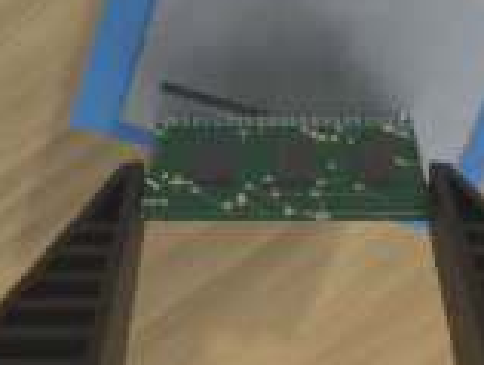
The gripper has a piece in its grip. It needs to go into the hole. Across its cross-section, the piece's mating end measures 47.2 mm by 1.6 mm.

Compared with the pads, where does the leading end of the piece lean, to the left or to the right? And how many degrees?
0.0 degrees
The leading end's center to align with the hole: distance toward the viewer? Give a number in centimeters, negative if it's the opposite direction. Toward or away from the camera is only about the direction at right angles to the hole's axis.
-0.17
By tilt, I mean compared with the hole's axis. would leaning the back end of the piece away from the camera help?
no
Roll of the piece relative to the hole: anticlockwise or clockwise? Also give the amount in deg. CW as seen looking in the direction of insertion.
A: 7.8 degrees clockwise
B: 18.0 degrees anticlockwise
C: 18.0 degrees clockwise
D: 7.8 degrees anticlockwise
B
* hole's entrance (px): [281, 122]
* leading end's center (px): [284, 118]
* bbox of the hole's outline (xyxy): [159, 80, 402, 164]
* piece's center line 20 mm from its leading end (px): [286, 178]
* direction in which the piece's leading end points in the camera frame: [0.00, -0.39, 0.92]
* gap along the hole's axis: 0.17 cm
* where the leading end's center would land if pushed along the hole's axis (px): [284, 114]
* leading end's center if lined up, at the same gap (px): [281, 126]
